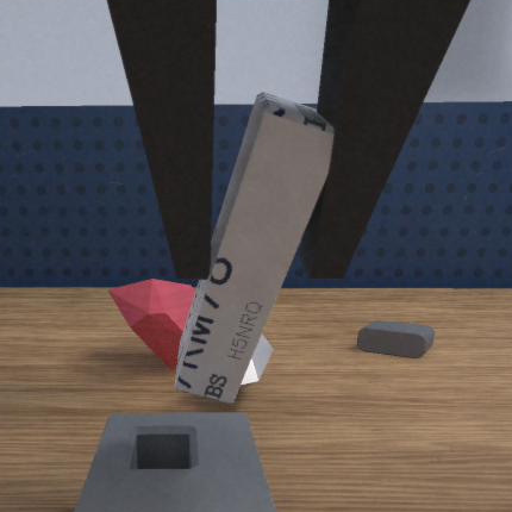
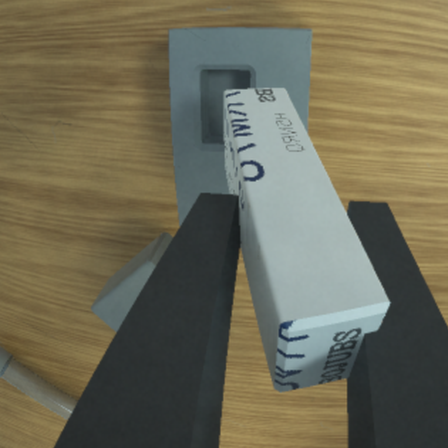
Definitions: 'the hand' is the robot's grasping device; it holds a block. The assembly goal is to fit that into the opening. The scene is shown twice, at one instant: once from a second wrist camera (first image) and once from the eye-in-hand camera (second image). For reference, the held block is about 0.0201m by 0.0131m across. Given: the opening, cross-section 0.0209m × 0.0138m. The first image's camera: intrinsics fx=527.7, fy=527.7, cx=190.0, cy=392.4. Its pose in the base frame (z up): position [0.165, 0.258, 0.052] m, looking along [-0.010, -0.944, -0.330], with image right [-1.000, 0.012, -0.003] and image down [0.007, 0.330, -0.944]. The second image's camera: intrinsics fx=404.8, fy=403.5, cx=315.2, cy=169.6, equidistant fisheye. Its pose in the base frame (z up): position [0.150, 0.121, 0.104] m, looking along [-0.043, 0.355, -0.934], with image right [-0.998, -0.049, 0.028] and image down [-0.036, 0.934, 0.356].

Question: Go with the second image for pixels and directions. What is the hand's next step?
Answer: Tilt the block's rear end 15° left and 18° up in the image, pivoting on its tip. Shift the block 10 mm left and 1 mm up in the image. Then push it straight in.
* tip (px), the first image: [204, 373]
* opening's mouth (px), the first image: [161, 445]
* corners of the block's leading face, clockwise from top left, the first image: [182, 345], [228, 357], [228, 403], [176, 390]
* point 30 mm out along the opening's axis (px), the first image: [158, 320]
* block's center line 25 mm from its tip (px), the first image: [239, 273]
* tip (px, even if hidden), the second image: [252, 127]
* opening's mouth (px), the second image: [224, 109]
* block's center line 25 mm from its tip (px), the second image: [275, 202]
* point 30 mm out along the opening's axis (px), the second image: [195, 141]
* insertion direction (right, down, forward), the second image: [-0.03, -0.36, 0.93]
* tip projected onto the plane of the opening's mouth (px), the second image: [261, 110]
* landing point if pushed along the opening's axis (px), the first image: [203, 445]
